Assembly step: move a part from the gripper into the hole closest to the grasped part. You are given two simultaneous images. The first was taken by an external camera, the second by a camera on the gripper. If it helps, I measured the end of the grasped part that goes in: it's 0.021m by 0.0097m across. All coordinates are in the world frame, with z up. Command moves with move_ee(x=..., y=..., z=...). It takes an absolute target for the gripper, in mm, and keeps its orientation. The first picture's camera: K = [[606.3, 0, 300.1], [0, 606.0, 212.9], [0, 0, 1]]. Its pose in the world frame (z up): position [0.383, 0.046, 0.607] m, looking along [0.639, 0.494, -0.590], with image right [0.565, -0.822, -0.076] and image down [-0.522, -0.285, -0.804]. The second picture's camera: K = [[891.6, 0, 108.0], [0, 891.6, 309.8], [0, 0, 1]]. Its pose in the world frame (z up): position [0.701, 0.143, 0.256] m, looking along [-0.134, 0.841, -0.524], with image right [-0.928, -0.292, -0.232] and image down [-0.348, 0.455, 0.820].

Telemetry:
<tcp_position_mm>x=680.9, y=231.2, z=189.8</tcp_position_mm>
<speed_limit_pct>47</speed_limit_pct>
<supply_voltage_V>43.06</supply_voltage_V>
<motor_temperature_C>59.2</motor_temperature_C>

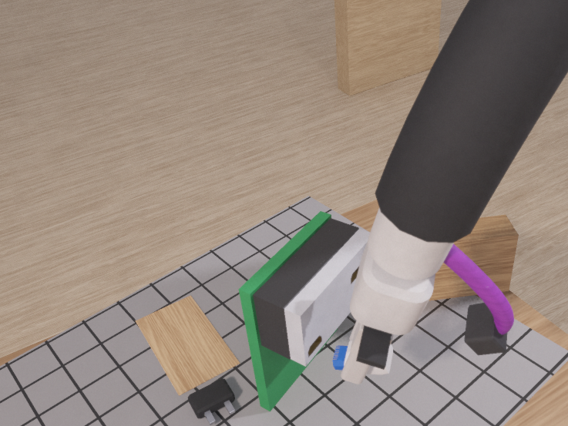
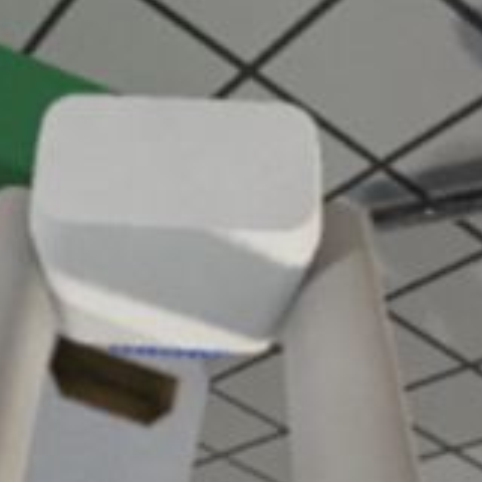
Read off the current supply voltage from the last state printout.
43.06 V
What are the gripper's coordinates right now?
x=680.9, y=231.2, z=189.8
